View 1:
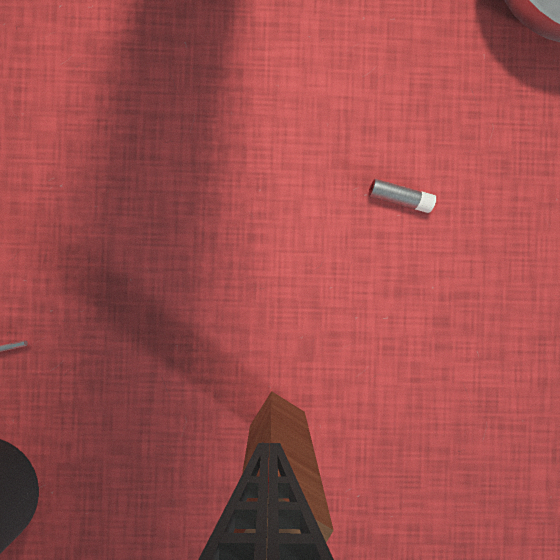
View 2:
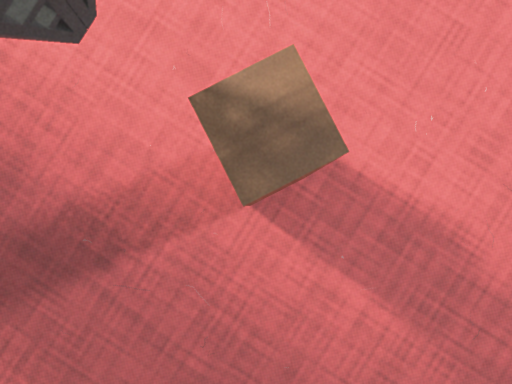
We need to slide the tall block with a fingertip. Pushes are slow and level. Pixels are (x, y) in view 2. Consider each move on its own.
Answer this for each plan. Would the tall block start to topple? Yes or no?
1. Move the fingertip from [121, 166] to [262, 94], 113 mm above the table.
Yes
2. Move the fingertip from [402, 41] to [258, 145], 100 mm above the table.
Yes
